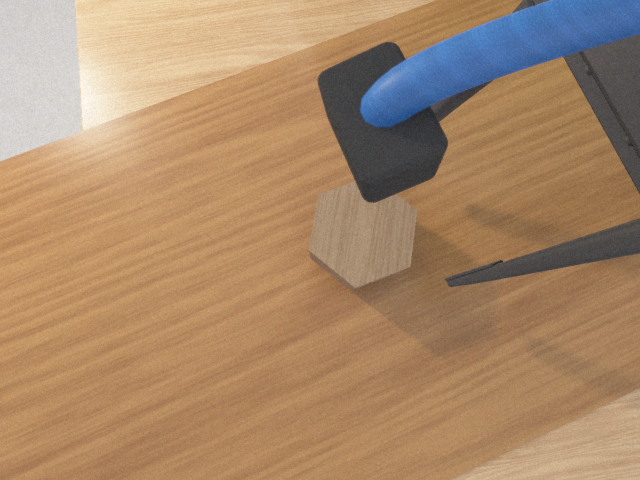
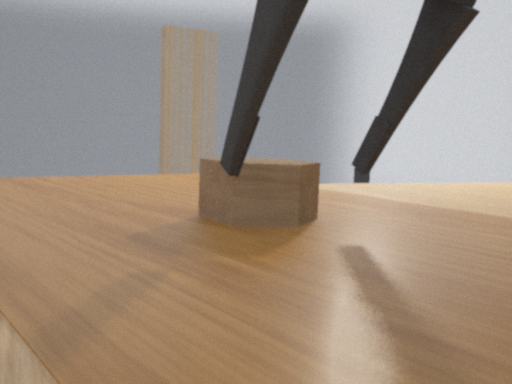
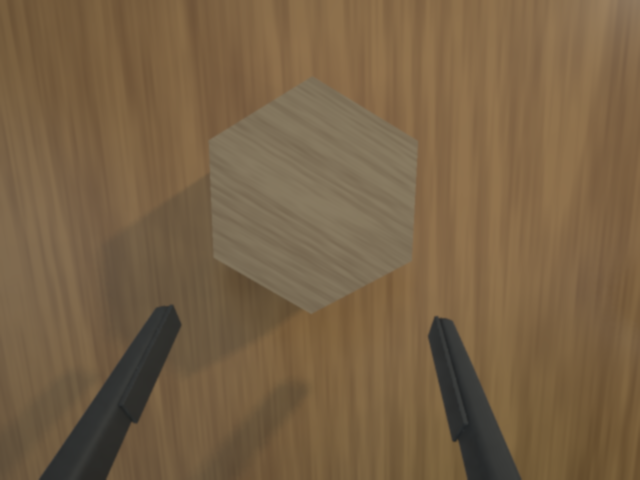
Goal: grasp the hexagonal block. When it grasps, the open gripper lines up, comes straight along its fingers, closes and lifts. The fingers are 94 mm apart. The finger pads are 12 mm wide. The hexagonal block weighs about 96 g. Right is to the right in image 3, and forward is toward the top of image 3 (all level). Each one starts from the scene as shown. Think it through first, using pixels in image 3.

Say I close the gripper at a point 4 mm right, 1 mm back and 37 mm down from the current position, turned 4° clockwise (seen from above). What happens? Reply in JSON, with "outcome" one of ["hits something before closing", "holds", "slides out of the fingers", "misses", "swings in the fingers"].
Open fingertips: [221, 283] and [417, 303]
Their height above the table: -1 mm
Way in: a finger hits the table at [416, 318].
Answer: {"outcome": "hits something before closing"}

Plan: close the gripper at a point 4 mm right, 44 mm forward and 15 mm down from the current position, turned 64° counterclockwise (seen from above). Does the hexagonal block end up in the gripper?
Open fingertips: [262, 300] and [374, 88]
Their height above the table: 20 mm
Way in: clear.
The fingers overlap it by 24 mm from their tips.
Width at the pads: 70 mm
Once gripped, the pads press on it head-on.
Weight: about 96 g
Center of mass: [314, 199]
The pads can hold that.
Answer: Yes.

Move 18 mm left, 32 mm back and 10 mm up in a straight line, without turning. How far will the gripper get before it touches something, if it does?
Path of the gripper's tip: [302, 320] to [250, 415]
Height above the table: 35 mm to 45 mm
Nothing is in the way.
Answer: All the way

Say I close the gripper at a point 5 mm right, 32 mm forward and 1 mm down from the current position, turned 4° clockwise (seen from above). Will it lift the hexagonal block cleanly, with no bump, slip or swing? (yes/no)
Open fingertips: [187, 222] and [448, 248]
Their height above the table: 35 mm
Way in: clear.
The fingers overlap it by 8 mm from their tips.
Width at the pads: 70 mm
Once gripped, the pads press on it head-on.
Weight: about 96 g
Center of mass: [314, 199]
The pads can hold that.
Answer: yes

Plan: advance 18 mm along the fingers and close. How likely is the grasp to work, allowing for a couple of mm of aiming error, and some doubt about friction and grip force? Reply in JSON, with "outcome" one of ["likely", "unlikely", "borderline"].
Open fingertips: [194, 280] and [421, 289]
Their height above the table: 20 mm
Way in: clear.
The fingers overlap it by 18 mm from their tips.
They only catch its edge, so the first finger pushes it aside.
Answer: {"outcome": "unlikely"}

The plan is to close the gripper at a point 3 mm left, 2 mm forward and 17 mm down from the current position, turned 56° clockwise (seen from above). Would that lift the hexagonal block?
Open fingertips: [237, 205] and [358, 387]
Their height above the table: 18 mm
Way in: a finger hits the hexagonal block at [215, 212].
Answer: No

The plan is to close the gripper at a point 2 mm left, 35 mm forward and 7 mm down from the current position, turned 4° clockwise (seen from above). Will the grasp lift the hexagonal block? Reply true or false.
Open fingertips: [175, 212] and [424, 236]
Their height above the table: 28 mm
Way in: clear.
The fingers overlap it by 15 mm from their tips.
Width at the pads: 70 mm
Once gripped, the pads press on it head-on.
Weight: about 96 g
Center of mass: [314, 199]
The pads can hold that.
Answer: true

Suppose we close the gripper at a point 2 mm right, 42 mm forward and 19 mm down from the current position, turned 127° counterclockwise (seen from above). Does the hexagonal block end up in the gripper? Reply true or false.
Open fingertips: [241, 106] and [376, 295]
Their height above the table: 16 mm
Way in: clear.
The fingers overlap it by 29 mm from their tips.
Width at the pads: 72 mm
Once gripped, the pads press on it head-on.
Weight: about 96 g
Center of mass: [314, 199]
The pads can hold that.
Answer: true
